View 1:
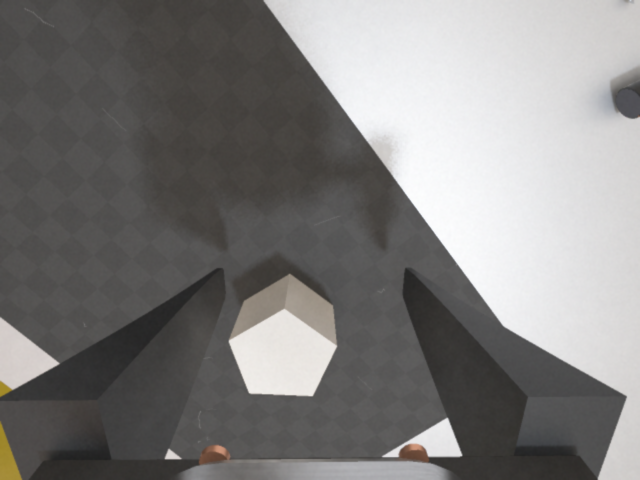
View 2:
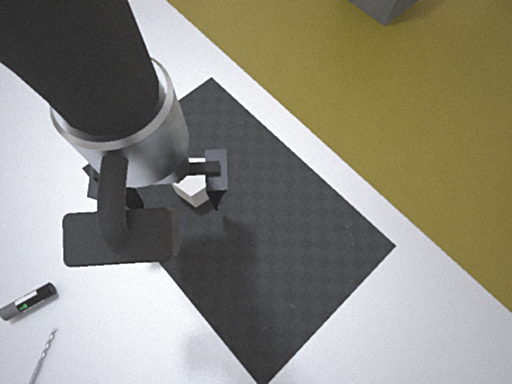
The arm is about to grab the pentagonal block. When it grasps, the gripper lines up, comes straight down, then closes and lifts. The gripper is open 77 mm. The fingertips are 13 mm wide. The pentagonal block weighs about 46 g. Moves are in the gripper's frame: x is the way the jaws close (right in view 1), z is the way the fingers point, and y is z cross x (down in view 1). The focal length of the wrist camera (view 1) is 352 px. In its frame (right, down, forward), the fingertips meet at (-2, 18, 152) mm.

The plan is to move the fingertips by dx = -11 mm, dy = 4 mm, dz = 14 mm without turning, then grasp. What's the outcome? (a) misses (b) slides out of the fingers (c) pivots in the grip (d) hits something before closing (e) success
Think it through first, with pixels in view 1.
Open fingertips: (209, 277) and (372, 277)
Their height above the table: 15 mm
Way in: clear.
The fingers overlap it by 21 mm from their tips.
They meet a corner or a slope.
That's too steep for friction to hold.
Answer: b
